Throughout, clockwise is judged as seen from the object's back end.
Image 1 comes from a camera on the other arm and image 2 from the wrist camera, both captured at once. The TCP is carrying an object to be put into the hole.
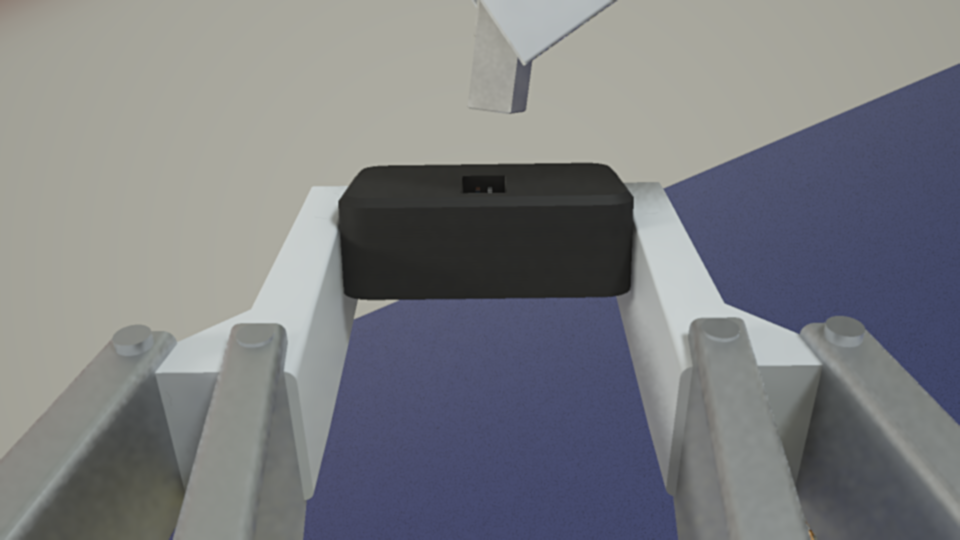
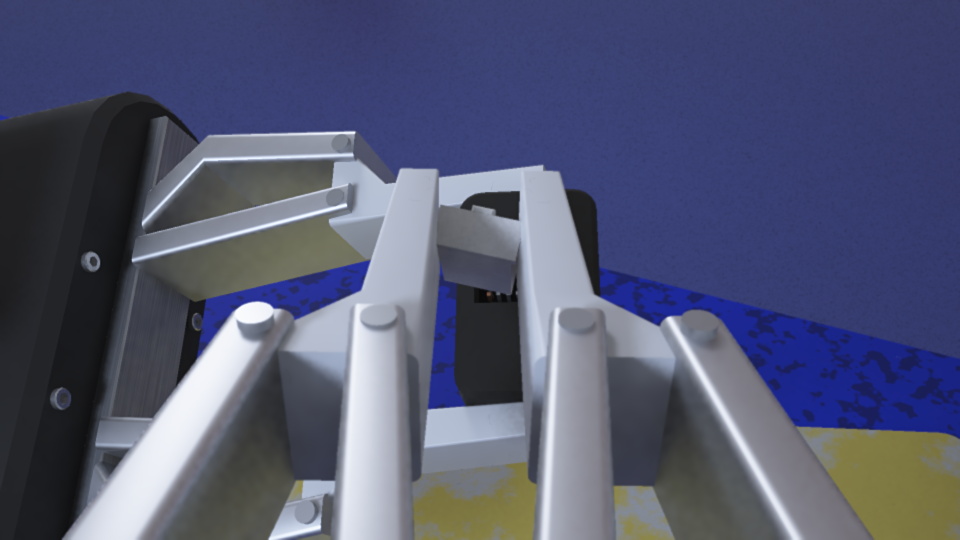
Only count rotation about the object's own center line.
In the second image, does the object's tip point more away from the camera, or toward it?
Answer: away

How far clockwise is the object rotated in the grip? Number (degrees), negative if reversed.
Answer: 12

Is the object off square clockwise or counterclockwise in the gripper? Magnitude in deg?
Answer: clockwise, 12 deg
